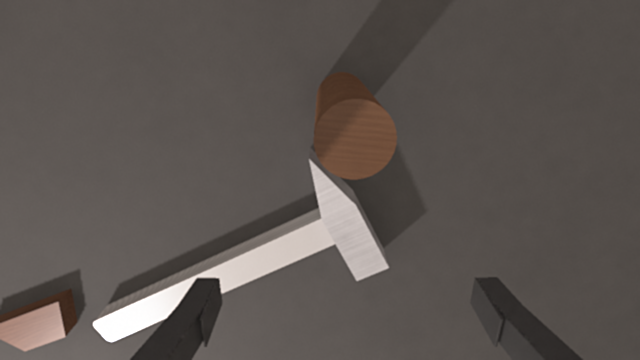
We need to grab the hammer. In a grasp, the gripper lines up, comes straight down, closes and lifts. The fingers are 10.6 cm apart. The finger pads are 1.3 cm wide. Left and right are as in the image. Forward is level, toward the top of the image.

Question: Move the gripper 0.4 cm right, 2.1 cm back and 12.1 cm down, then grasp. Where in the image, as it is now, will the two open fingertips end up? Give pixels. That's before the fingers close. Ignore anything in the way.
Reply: (270, 209) and (411, 208)

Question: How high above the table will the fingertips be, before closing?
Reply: 2.0 cm

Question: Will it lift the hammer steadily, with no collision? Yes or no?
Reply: Yes

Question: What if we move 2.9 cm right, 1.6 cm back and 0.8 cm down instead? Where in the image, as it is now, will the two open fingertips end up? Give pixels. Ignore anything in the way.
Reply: (292, 308) and (523, 308)

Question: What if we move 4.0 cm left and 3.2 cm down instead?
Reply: (158, 249) and (369, 248)

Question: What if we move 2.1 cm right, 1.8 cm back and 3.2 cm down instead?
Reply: (279, 279) and (483, 279)

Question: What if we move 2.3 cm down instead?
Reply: (233, 260) and (454, 259)
